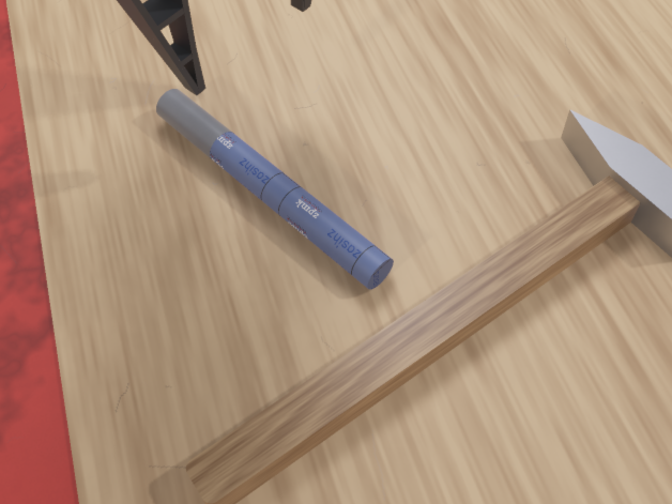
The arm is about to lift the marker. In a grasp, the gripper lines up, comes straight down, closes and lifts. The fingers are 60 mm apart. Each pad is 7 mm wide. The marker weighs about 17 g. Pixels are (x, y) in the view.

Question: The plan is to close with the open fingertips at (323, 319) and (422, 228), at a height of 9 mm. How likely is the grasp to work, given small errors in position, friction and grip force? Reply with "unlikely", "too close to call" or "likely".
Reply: too close to call
